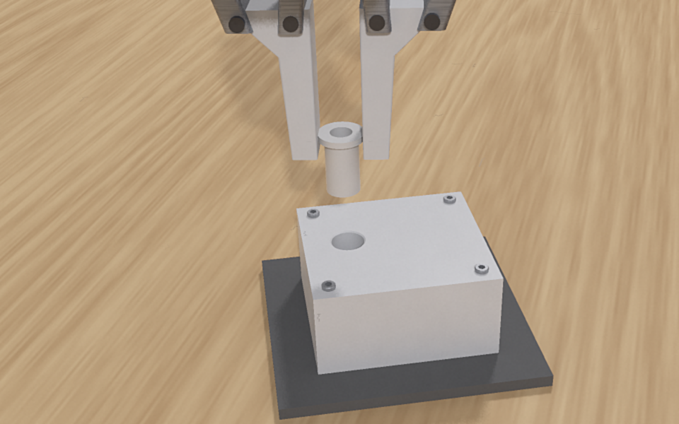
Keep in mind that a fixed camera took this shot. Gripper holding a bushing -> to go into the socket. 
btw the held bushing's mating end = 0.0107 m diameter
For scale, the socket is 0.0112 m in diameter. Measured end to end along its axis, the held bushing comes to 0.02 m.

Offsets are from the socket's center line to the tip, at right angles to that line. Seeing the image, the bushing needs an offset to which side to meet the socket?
The right

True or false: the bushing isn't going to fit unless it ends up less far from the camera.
False

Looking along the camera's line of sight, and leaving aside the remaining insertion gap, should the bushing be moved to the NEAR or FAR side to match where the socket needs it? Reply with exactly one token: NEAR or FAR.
FAR

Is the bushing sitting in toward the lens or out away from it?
in
